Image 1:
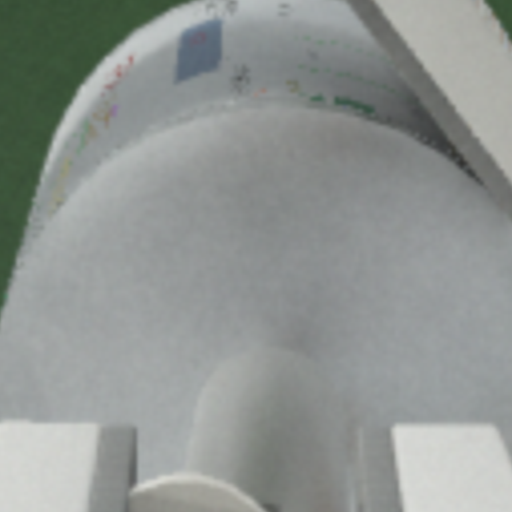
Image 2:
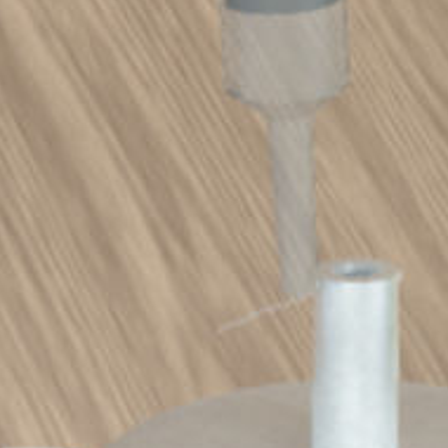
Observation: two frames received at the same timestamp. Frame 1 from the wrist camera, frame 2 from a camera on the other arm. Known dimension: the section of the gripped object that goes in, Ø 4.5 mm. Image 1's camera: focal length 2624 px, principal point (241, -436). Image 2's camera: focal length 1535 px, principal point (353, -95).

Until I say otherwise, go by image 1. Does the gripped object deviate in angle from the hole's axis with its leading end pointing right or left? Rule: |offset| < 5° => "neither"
neither
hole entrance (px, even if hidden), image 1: (284, 484)
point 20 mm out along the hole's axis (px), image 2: (358, 77)
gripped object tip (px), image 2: (299, 288)
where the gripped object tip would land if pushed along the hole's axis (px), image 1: (273, 365)
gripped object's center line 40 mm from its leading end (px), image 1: (265, 487)
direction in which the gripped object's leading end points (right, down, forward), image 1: [0.03, 0.09, 1.00]
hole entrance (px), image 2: (356, 269)
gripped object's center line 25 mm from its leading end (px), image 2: (285, 39)
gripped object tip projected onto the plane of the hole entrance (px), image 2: (299, 296)
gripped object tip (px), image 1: (273, 368)
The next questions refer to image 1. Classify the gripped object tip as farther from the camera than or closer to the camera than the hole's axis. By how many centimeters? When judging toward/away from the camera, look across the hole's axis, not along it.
closer, 1.06 cm
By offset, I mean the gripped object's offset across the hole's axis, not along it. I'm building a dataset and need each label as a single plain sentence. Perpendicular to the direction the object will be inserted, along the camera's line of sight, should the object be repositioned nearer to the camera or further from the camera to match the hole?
It should be repositioned further from the camera.
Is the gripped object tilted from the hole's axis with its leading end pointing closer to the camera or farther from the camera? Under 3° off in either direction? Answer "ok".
farther
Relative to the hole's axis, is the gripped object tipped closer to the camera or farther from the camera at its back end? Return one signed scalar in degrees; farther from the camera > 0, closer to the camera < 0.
-7
